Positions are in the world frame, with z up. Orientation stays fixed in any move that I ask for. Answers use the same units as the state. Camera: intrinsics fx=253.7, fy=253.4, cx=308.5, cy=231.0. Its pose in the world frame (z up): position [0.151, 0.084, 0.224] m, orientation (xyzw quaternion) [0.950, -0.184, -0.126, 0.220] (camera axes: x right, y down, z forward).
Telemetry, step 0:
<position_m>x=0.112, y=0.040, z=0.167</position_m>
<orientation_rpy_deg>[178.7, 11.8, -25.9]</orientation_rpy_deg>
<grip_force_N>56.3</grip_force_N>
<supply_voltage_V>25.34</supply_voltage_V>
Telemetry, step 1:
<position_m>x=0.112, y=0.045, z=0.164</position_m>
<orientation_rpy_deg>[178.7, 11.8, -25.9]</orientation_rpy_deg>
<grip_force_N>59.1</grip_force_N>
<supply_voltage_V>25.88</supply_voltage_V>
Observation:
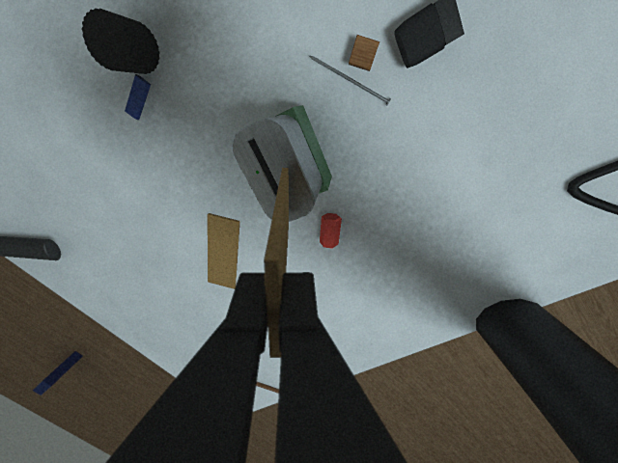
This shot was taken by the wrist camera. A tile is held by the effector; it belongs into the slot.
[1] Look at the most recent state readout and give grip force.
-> 59.1 N

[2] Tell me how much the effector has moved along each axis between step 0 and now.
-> x=0.000, y=0.005, z=-0.003

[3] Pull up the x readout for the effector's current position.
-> 0.112 m

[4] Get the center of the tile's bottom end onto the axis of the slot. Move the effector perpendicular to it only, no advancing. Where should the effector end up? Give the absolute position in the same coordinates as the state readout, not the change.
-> x=0.106, y=0.064, z=0.164
